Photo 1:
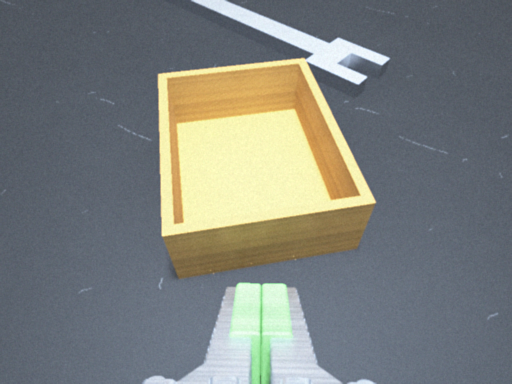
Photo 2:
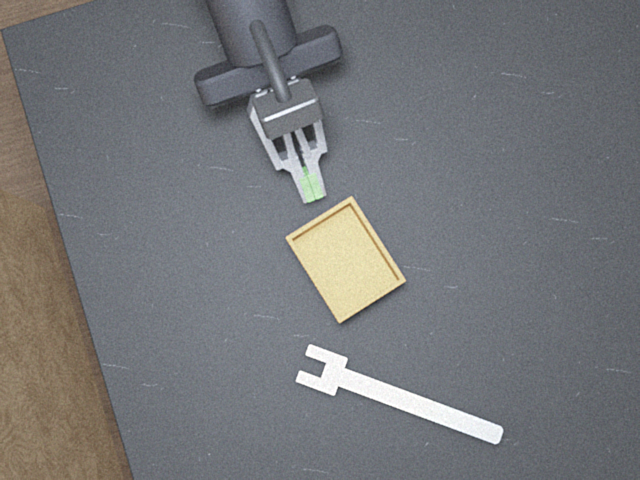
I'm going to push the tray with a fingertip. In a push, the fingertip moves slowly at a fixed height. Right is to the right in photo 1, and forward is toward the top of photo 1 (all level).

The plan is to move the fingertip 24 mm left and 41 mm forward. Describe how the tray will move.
It slides, and turns clockwise by about 20° (seen from above).

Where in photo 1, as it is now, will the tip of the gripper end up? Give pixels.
(202, 216)

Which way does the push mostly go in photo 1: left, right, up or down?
up

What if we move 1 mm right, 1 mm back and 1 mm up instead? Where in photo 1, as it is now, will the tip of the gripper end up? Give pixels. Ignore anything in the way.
(262, 314)

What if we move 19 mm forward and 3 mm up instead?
(260, 260)
